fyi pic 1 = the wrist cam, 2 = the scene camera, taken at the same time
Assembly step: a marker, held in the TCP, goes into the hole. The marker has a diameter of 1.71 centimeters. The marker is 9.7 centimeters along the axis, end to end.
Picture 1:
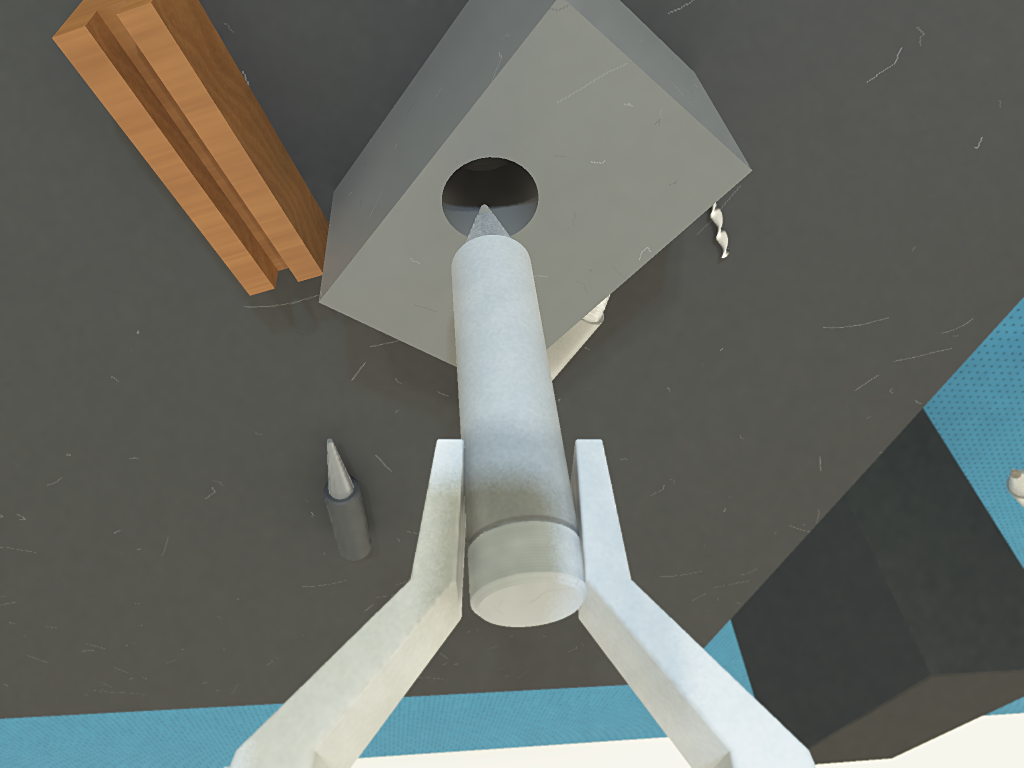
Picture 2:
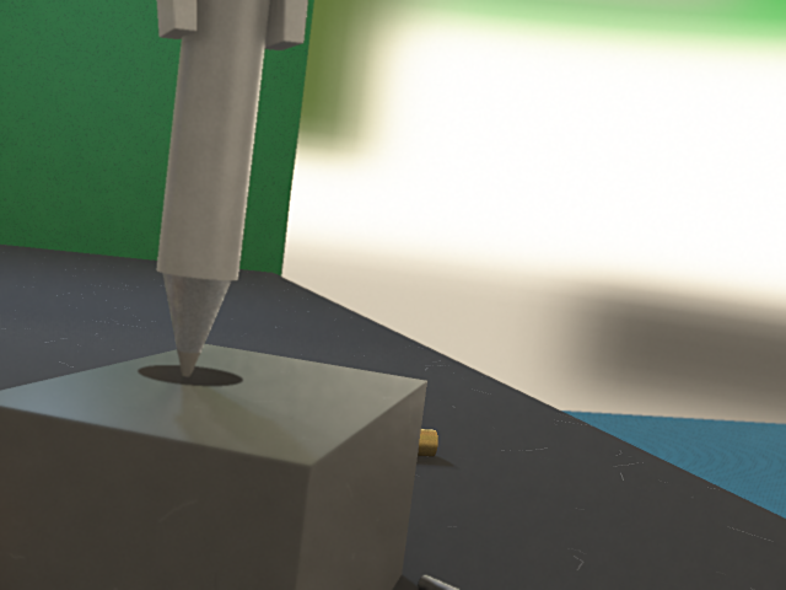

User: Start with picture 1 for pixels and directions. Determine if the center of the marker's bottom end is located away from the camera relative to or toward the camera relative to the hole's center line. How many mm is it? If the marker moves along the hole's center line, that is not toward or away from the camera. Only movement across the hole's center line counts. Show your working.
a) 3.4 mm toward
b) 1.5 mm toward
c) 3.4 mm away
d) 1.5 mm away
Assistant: Picture 1: leading end at [484, 207], hole at [490, 201]
Picture 2: leading end at [186, 375], hole at [191, 375]
Let g be the gap along the axis, d the offset away from picture 1's camera, and s the offset to the right in picture 1
s ≈ -1.6 mm
In picture 1 it looks 1.3 mm out along the axis: 0.56 g + 0.83 d + 0.01 s = 1.3
In picture 2 it looks -0.2 mm out along the axis: 0.98 g - 0.18 d + 0.06 s = -0.2
Solving: g = 0.2 mm, d = 1.5 mm
Final answer: d
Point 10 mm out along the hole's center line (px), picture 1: [493, 226]
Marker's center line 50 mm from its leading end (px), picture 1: [502, 362]
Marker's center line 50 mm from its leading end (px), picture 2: [212, 144]
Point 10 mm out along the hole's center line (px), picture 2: [196, 330]
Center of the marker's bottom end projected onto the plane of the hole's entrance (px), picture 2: [186, 376]
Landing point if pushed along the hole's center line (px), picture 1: [484, 207]
